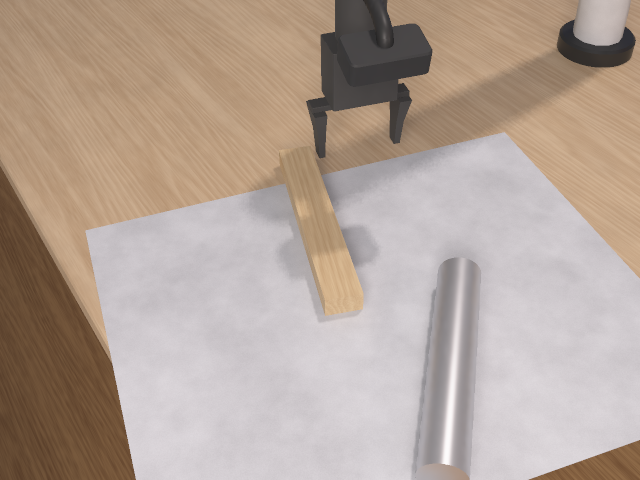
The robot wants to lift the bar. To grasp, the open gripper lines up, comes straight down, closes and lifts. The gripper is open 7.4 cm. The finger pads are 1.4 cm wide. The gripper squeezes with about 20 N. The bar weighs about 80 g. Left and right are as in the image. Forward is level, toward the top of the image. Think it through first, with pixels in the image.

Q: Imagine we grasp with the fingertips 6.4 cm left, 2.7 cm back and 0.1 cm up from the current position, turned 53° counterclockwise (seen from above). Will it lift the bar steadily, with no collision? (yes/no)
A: Open fingertips: (280, 185) and (307, 142)
Their height above the table: 1.4 cm
Way in: clear.
The fingers overlap it by 0.6 cm from their tips.
They meet a corner or a slope.
That's too steep for friction to hold.
Answer: no
